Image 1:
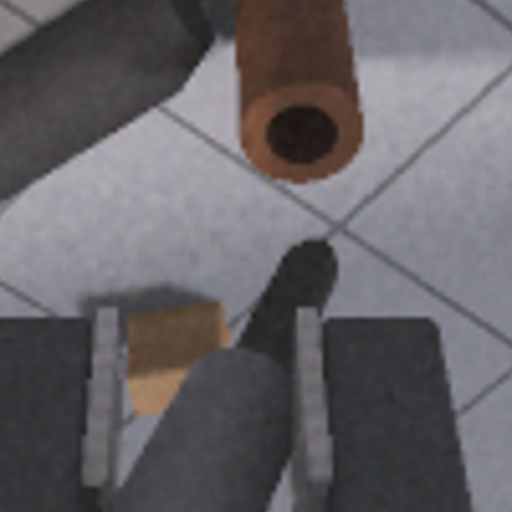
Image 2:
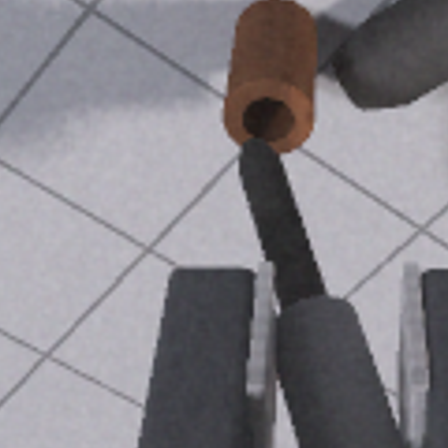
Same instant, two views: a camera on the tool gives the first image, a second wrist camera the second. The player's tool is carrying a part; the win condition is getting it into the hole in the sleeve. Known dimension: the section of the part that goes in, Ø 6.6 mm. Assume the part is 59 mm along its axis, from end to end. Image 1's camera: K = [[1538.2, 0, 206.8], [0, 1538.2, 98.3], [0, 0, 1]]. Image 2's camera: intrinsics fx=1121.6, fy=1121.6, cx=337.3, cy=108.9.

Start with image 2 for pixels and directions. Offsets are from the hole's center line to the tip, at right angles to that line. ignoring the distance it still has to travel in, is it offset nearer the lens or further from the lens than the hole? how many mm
nearer the lens, 5 mm
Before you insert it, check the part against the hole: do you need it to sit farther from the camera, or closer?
Farther
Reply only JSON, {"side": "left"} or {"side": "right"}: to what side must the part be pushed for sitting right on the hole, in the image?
{"side": "right"}
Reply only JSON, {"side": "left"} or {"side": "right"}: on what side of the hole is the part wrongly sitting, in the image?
{"side": "left"}
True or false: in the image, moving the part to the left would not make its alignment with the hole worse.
False
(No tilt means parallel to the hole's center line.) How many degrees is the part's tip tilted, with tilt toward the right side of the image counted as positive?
-18°
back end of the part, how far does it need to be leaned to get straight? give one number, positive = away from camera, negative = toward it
-10°
